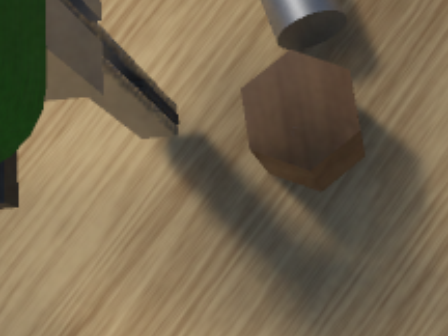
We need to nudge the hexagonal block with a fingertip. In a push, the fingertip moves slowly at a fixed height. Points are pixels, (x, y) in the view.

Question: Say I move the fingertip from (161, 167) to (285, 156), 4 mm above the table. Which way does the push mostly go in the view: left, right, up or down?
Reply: right

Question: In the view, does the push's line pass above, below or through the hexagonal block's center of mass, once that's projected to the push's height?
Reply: Below it

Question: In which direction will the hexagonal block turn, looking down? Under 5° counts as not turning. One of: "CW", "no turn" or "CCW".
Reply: CCW
